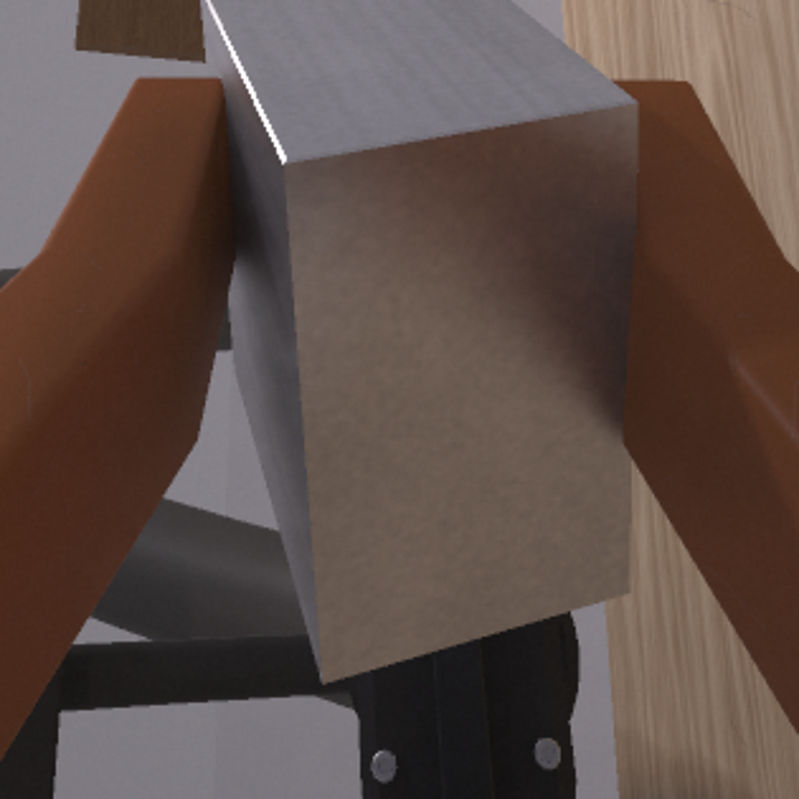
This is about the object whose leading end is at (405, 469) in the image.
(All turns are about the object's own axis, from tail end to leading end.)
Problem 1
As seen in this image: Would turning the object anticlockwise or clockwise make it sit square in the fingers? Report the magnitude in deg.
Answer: 17.8° clockwise

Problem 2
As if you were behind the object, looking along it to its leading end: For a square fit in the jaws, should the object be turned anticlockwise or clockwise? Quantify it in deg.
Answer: 17.8° clockwise

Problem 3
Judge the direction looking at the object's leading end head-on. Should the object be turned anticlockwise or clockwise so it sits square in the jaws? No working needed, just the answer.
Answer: anticlockwise
